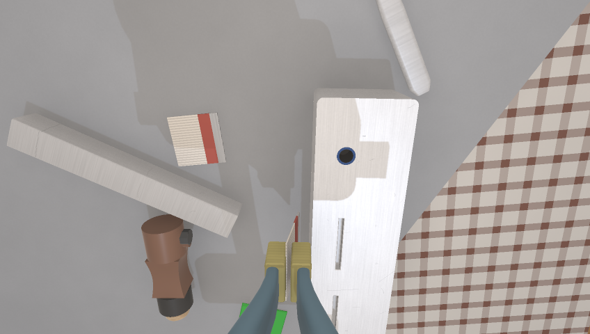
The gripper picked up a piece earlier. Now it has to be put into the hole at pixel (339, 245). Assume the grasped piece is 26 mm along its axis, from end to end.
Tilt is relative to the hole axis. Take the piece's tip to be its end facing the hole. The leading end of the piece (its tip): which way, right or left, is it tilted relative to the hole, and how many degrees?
Right, 10°
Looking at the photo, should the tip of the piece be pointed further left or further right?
It should be pointed further left.
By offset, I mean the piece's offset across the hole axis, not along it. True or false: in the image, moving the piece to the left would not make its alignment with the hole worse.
False
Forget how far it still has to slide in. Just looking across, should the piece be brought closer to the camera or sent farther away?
farther away
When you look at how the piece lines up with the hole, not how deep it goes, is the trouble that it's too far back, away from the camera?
No
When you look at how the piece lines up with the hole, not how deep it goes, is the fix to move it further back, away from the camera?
Yes
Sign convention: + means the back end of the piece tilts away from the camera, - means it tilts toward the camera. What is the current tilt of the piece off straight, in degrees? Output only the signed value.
-2
